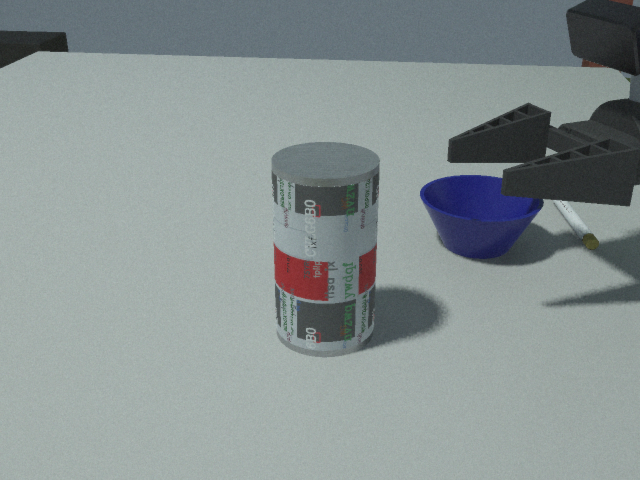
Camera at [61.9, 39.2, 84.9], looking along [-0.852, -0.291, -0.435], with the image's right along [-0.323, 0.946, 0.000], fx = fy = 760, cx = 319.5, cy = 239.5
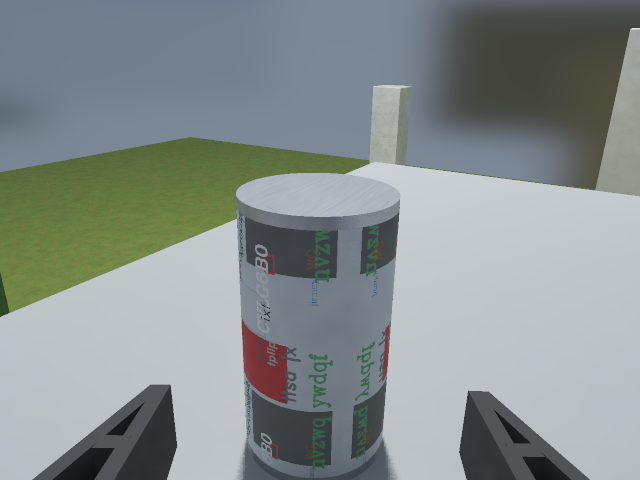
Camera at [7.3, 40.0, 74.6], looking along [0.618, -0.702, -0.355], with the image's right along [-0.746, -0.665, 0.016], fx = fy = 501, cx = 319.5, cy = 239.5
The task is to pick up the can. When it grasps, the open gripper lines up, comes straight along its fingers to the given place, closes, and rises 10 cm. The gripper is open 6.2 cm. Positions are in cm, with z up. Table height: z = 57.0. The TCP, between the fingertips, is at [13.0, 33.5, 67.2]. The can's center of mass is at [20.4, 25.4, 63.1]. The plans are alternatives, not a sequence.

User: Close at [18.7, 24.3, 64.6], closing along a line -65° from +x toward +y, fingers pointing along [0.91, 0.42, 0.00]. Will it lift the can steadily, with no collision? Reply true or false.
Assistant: false

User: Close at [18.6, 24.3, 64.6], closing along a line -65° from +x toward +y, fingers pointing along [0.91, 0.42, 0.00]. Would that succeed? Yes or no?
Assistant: No

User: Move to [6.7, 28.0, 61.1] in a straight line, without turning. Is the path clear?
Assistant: No
